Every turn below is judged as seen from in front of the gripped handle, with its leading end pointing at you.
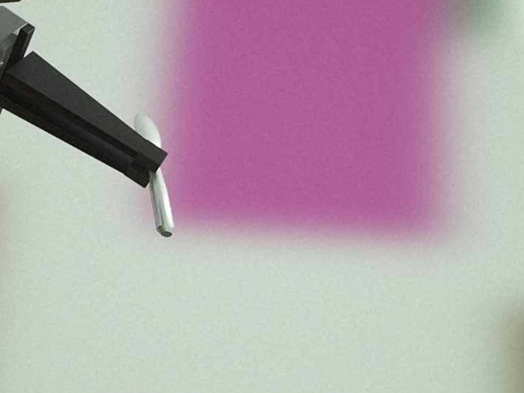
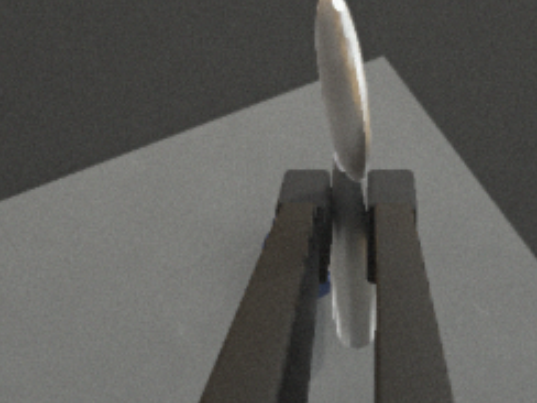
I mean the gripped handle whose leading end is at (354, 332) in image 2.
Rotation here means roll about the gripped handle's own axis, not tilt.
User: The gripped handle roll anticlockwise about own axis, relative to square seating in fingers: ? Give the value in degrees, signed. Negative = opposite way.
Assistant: -17

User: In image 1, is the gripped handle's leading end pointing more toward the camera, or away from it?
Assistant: Toward

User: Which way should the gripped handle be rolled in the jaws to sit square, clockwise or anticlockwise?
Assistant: Anticlockwise
